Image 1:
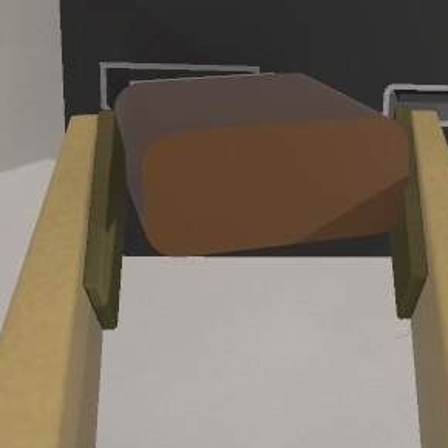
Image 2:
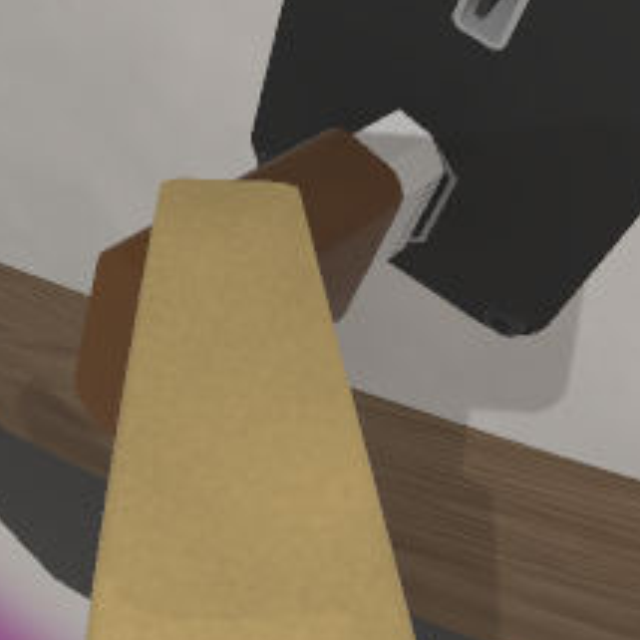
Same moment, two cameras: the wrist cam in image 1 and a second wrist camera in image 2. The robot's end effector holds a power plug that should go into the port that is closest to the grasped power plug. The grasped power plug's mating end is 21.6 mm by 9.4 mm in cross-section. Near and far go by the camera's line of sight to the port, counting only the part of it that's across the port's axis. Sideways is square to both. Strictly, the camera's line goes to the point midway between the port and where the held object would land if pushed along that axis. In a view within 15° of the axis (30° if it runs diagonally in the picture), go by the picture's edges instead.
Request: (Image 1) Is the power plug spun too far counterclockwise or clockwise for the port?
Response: Counterclockwise
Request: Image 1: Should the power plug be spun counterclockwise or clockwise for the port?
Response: Clockwise
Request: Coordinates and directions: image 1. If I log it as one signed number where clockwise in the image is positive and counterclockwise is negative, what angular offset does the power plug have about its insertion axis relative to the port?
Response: -2°
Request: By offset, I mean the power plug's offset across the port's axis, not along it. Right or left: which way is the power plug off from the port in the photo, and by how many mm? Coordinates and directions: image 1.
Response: Right, 3.7 mm
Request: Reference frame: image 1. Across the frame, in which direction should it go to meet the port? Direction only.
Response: left
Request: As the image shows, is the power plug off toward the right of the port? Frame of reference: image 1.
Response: Yes
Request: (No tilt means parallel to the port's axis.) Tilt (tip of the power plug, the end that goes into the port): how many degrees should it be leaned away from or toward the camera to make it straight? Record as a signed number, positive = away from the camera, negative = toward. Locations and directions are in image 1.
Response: -14°
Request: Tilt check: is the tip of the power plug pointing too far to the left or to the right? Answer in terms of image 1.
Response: left
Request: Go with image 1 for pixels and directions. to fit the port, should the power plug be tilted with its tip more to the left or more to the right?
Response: right
